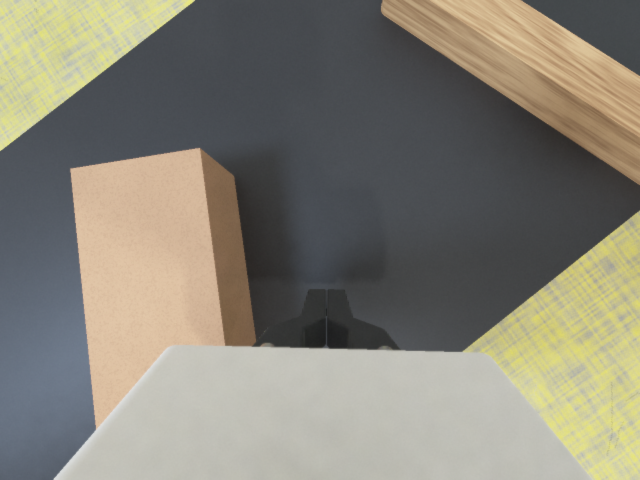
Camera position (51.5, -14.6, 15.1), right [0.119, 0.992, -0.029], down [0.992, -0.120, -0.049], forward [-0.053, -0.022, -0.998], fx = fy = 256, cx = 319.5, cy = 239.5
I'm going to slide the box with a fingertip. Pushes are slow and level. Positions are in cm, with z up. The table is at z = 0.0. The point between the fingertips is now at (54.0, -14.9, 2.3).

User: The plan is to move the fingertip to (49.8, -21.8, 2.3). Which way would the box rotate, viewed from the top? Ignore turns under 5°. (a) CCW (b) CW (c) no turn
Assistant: a

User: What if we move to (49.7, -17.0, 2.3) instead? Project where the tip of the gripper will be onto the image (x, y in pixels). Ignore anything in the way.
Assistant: (274, 223)

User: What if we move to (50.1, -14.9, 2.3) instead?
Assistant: (317, 226)

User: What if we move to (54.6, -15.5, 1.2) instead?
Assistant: (317, 312)

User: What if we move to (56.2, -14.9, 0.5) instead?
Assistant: (331, 336)
